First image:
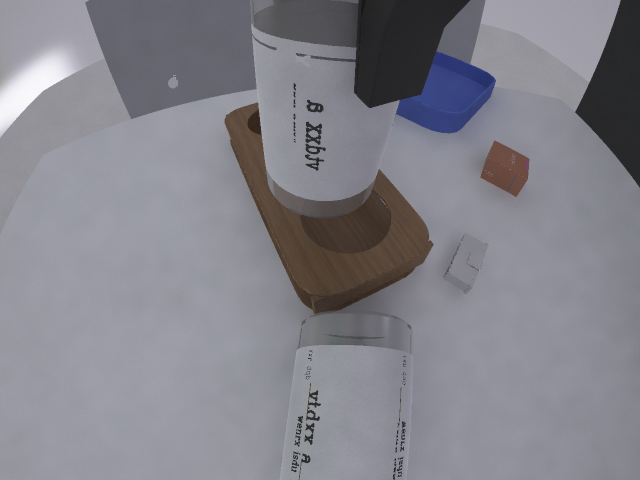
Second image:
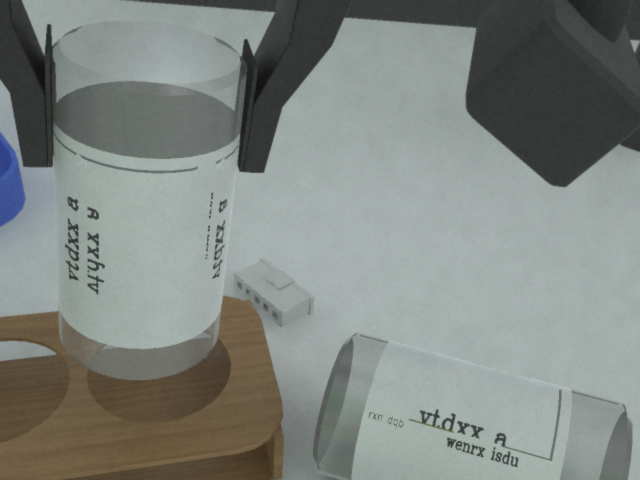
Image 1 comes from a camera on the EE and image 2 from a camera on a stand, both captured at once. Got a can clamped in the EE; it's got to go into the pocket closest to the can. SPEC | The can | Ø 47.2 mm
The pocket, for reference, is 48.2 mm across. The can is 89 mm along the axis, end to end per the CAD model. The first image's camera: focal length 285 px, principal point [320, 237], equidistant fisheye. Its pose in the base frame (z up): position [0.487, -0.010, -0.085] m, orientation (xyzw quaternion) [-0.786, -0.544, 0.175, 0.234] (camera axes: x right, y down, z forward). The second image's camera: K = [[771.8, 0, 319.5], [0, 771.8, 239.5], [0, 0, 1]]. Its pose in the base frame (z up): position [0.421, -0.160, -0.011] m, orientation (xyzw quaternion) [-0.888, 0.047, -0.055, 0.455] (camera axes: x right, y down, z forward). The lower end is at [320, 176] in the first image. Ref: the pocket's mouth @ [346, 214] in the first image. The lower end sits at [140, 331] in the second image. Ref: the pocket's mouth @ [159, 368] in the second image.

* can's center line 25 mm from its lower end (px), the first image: [324, 134]
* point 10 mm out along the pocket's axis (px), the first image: [347, 201]
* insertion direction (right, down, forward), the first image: [0.02, 0.56, 0.83]
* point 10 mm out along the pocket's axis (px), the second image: [158, 346]
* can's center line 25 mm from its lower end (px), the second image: [143, 264]
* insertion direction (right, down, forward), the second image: [-0.06, 0.81, 0.58]
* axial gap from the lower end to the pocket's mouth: 28.6 mm
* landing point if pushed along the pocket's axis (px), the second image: [147, 396]
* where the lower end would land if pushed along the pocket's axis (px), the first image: [321, 216]

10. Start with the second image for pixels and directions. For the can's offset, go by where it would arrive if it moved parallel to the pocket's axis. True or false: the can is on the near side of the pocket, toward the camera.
True

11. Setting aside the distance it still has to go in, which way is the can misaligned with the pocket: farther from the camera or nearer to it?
Nearer

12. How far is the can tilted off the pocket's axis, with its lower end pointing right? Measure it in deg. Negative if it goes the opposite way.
-6

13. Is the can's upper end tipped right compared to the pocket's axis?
yes

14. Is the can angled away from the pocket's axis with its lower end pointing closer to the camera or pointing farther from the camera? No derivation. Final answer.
closer

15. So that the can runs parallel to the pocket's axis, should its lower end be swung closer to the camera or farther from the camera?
farther

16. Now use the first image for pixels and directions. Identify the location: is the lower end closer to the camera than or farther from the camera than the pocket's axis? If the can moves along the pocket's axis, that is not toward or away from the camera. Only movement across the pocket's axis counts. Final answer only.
closer

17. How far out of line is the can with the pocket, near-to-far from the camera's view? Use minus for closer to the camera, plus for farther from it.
-1.6 mm
